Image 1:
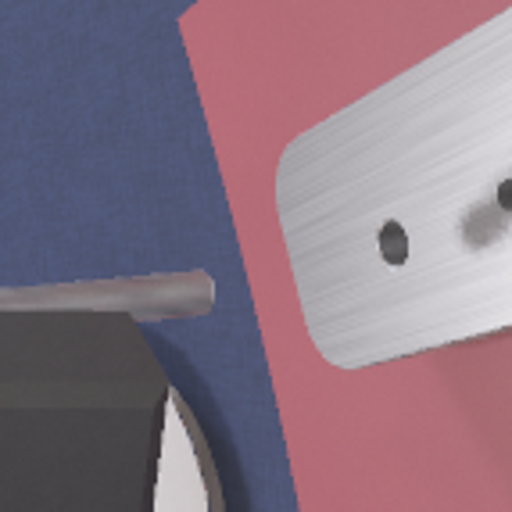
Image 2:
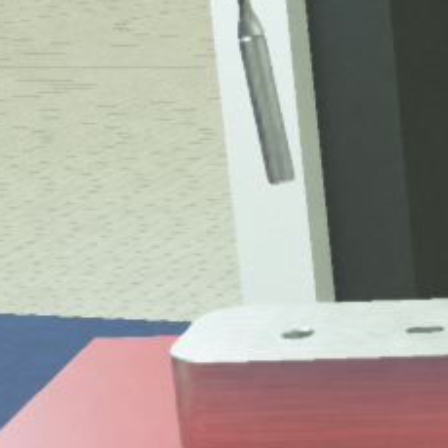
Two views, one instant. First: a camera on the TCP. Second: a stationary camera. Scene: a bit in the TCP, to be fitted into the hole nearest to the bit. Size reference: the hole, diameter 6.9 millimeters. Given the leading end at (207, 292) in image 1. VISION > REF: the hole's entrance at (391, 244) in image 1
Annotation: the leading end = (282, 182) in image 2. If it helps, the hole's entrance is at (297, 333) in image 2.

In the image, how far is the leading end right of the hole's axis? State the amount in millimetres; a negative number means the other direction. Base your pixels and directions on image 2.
+0.1
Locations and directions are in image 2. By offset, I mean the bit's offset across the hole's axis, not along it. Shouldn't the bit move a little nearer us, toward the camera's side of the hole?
No
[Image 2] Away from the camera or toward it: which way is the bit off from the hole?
toward
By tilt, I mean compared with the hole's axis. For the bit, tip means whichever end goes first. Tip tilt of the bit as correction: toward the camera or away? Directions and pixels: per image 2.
As correction, the tip should be tilted 7° away from the camera.
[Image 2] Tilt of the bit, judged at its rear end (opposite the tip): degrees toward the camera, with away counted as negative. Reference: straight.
-7°
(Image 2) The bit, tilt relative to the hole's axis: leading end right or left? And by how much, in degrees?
right, 6 degrees
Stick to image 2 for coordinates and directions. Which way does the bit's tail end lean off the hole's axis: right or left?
left
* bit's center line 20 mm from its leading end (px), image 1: (65, 306)
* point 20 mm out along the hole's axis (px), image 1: (286, 261)
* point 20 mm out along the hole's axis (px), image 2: (288, 245)
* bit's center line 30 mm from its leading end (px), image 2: (252, 43)
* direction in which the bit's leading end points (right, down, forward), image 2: [0.19, 0.97, 0.13]
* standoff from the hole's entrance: 34.5 mm
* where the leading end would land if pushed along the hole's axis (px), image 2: (298, 337)
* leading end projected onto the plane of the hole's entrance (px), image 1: (399, 259)
